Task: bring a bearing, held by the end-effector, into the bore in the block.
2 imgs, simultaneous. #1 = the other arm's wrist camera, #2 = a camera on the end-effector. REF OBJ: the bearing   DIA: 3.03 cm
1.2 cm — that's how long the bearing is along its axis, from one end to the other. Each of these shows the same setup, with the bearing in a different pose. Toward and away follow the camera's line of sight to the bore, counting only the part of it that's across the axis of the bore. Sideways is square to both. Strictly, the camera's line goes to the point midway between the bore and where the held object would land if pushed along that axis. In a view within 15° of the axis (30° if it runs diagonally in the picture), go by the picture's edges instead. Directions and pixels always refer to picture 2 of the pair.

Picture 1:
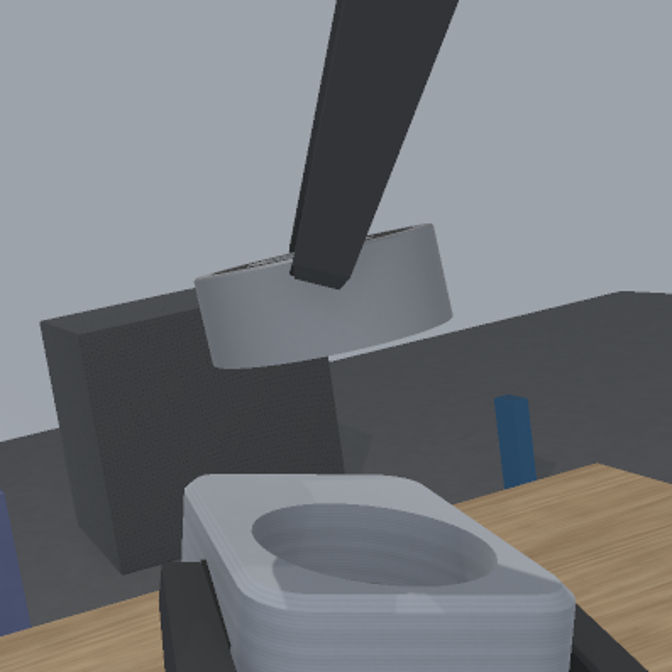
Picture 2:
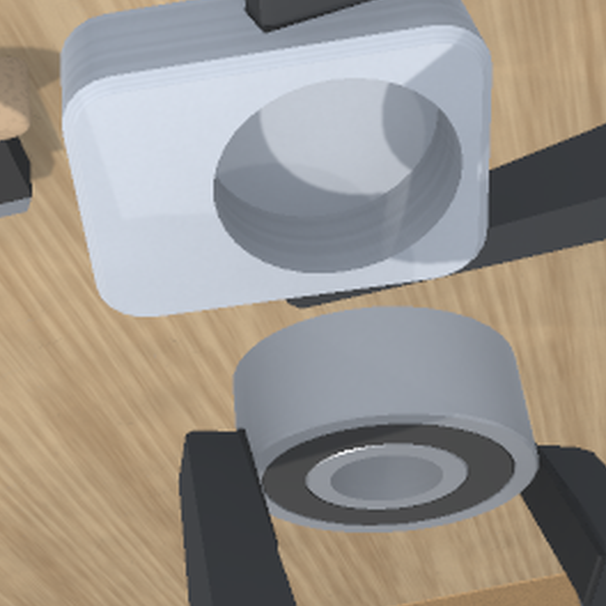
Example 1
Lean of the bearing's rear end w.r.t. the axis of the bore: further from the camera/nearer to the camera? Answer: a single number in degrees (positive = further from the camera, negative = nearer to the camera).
14
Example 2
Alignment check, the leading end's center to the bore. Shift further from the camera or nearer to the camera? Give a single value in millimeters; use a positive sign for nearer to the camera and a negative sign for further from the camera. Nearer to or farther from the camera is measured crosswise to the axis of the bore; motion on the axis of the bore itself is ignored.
6.2
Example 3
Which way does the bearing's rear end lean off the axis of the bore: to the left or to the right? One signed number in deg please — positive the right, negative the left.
-7

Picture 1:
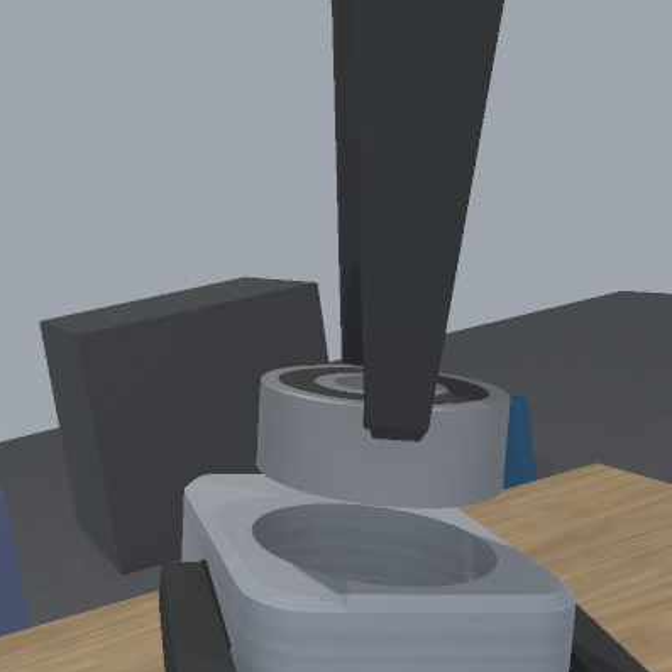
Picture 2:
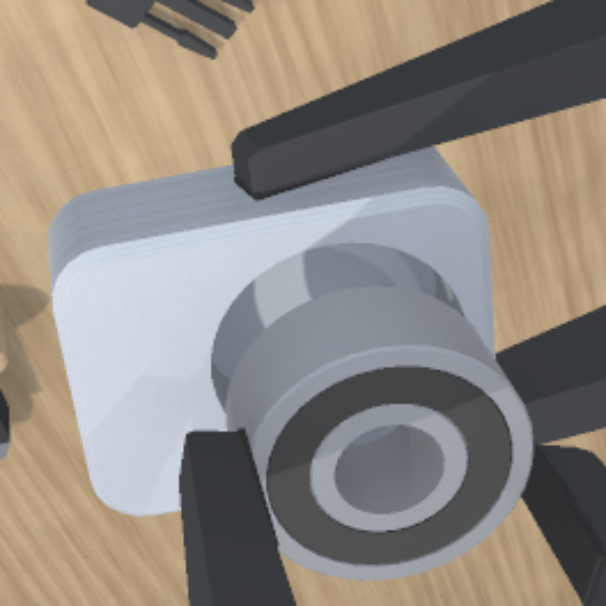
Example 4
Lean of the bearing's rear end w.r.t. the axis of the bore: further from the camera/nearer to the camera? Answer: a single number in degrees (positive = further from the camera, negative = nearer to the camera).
0
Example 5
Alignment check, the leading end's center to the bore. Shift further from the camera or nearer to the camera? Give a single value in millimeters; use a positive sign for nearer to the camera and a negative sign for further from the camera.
0.0
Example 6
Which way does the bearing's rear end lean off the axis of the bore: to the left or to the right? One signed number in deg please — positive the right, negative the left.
0

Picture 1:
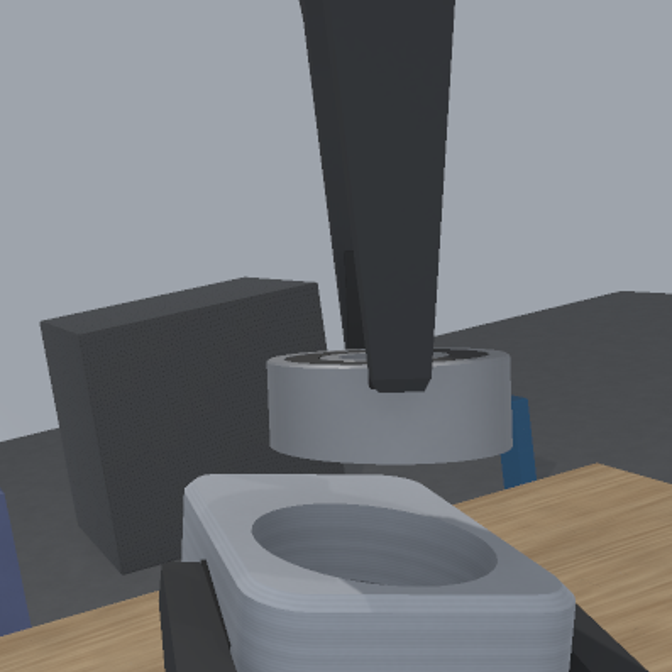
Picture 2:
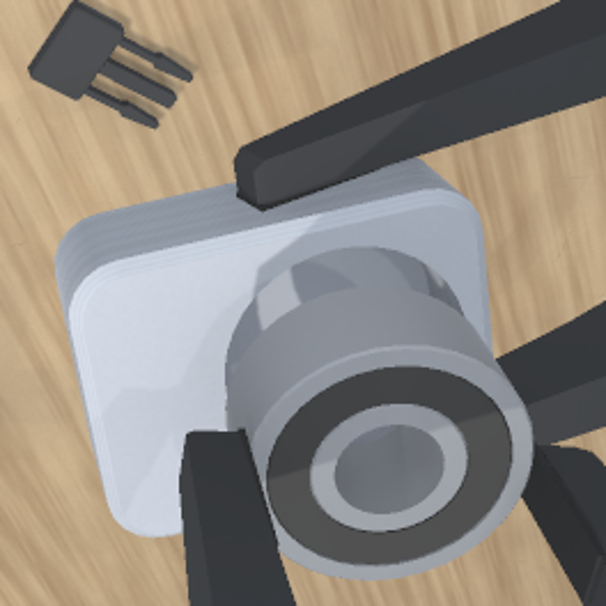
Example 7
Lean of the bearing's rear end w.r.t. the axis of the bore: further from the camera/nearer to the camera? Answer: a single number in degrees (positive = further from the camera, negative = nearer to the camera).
1
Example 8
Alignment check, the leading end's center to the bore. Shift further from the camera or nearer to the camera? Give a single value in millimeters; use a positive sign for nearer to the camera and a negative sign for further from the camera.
-3.3
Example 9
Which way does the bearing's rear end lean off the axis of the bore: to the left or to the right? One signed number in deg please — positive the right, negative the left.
-7

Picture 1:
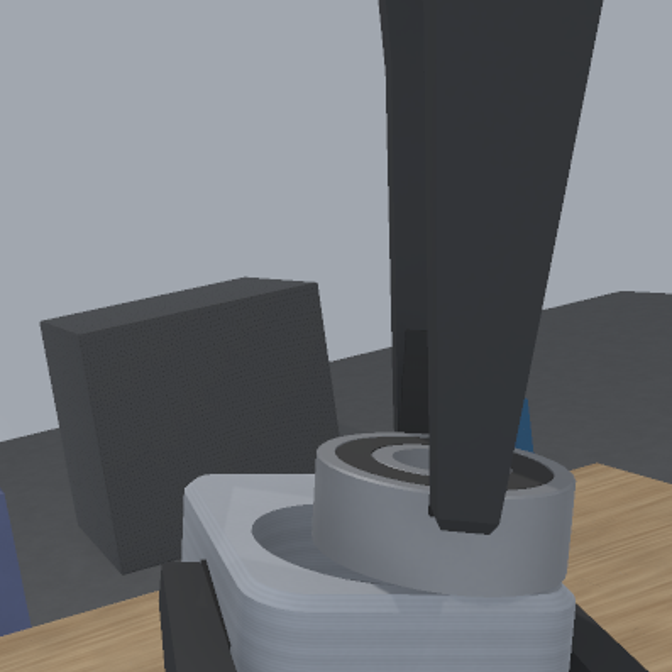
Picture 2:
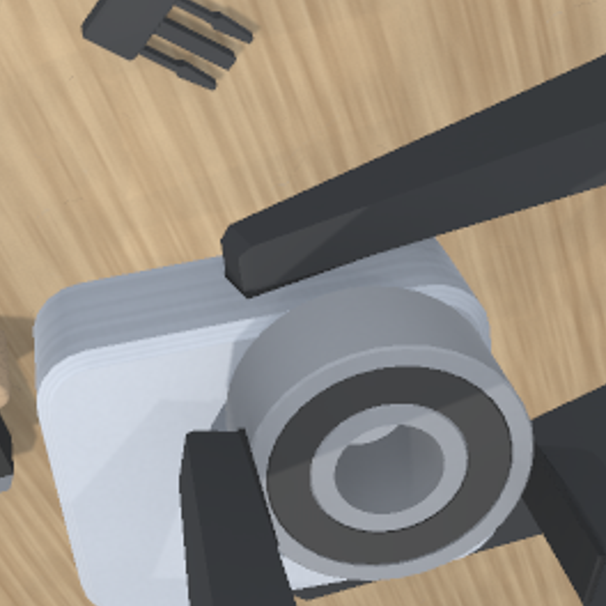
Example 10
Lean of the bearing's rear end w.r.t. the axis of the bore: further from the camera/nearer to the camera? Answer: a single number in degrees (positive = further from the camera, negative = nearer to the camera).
0
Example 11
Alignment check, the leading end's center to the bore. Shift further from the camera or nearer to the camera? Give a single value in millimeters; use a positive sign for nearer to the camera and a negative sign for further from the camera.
-6.1
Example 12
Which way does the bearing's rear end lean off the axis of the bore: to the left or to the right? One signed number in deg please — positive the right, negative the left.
0

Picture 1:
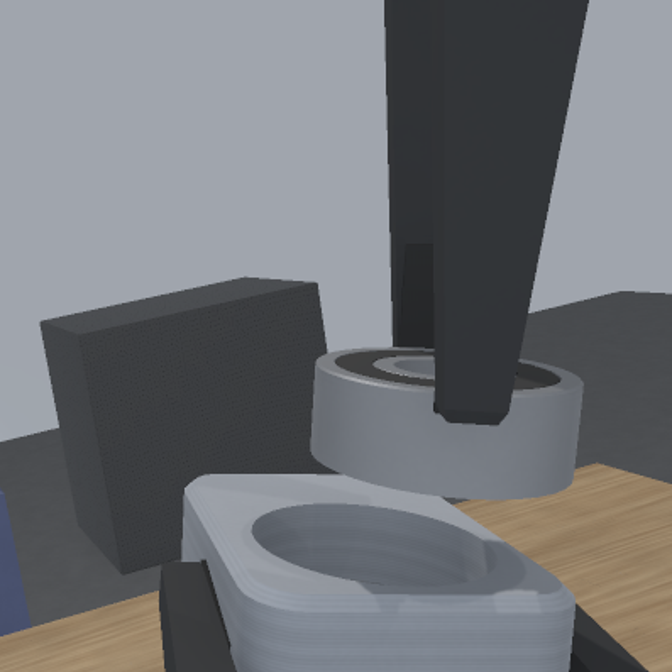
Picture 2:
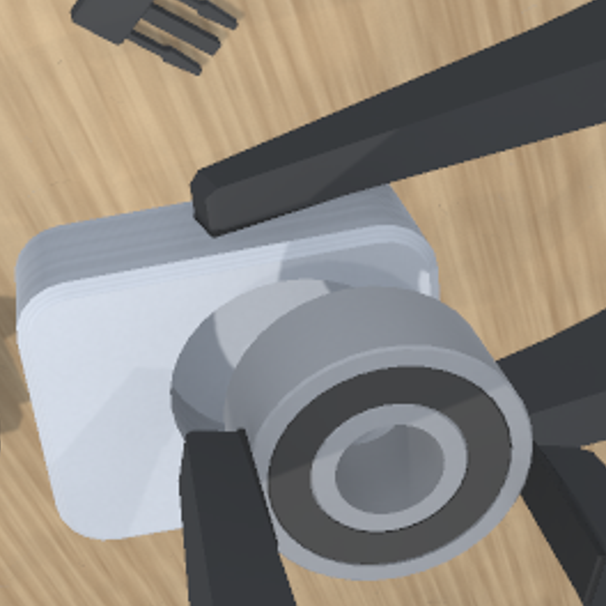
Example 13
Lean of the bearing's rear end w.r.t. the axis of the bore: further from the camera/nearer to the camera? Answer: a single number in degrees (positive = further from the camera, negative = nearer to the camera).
1
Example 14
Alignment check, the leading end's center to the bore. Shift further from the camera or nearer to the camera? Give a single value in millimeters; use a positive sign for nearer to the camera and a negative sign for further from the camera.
-4.4
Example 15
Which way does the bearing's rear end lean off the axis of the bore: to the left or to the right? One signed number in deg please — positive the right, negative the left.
1

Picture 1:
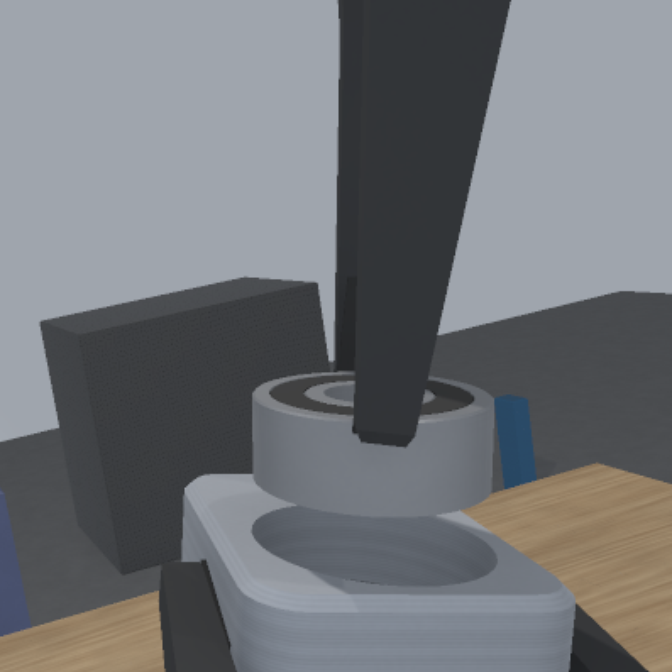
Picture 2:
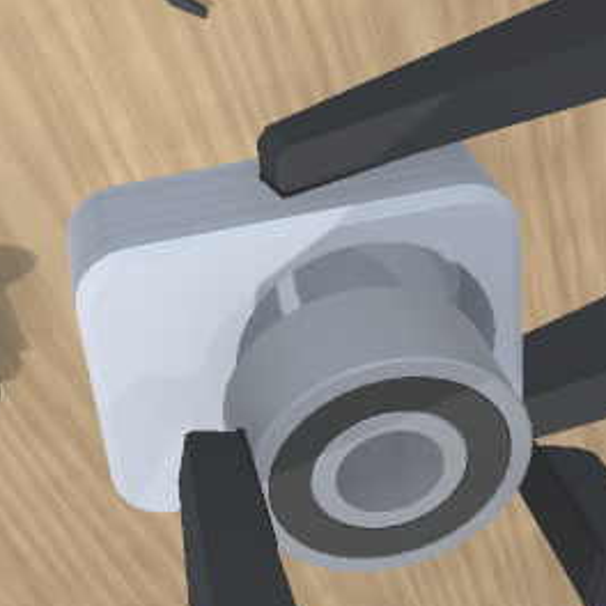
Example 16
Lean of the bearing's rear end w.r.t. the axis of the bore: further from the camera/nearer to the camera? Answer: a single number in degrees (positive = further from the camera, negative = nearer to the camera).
4
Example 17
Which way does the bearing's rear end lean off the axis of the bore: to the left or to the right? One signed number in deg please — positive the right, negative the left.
0
